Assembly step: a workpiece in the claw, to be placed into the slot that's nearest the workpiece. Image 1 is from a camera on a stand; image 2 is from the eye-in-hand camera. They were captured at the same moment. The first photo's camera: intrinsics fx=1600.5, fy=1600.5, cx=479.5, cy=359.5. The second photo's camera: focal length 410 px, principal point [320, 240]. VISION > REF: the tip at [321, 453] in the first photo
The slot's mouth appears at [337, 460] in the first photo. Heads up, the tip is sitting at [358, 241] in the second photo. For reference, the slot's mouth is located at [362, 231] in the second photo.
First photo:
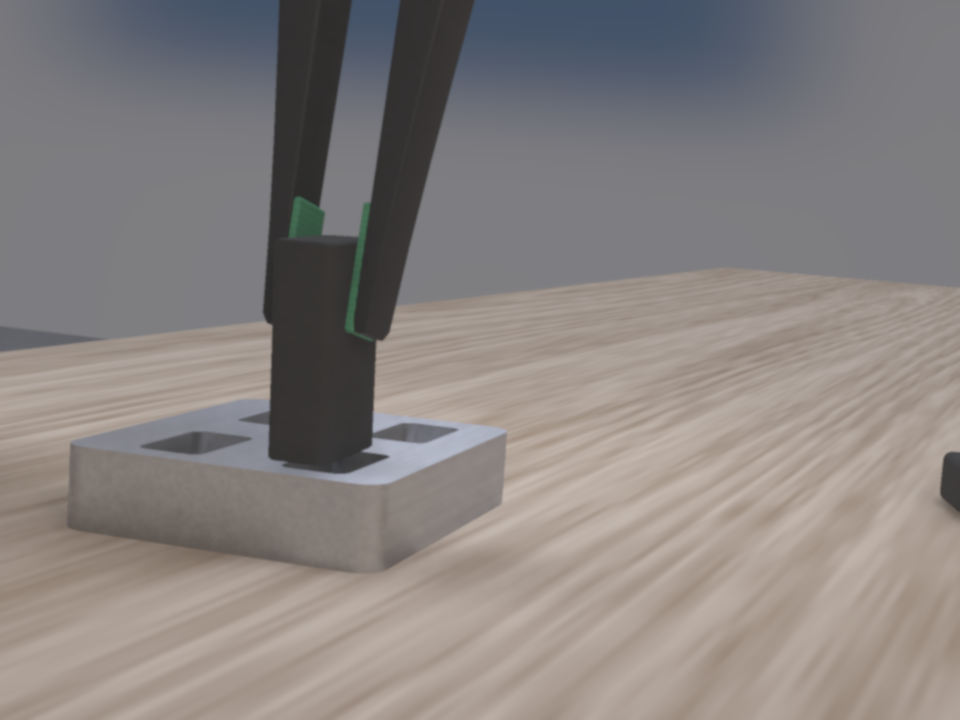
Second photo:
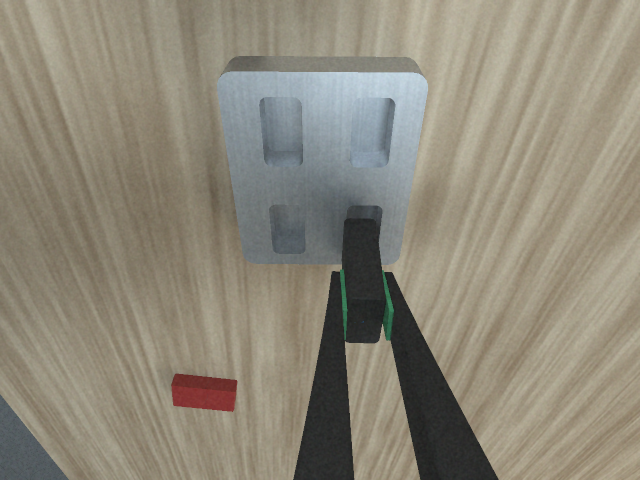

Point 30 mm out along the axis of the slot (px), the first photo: [347, 294]

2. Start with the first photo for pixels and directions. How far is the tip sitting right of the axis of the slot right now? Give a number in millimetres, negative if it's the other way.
-2.9
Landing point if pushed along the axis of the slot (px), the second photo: [357, 238]

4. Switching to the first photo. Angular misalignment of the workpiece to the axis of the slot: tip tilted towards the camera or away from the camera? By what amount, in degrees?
1° away

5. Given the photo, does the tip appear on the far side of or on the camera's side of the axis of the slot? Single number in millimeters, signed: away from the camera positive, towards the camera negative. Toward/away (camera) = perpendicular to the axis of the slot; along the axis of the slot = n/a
-2.5

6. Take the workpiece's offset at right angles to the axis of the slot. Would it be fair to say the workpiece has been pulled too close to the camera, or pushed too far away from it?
pulled

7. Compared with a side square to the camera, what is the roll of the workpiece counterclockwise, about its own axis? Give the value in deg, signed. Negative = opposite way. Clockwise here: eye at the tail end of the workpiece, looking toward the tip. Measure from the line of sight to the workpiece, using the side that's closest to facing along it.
-24
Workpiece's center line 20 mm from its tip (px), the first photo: [325, 341]
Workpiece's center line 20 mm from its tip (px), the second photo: [360, 279]
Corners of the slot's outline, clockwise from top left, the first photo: [276, 466], [330, 447], [394, 455], [344, 475]
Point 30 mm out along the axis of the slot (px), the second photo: [369, 289]
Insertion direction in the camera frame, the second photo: [0.01, -0.64, 0.77]
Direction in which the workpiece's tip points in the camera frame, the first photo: [-0.05, 0.99, 0.13]
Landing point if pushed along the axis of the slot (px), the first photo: [320, 462]
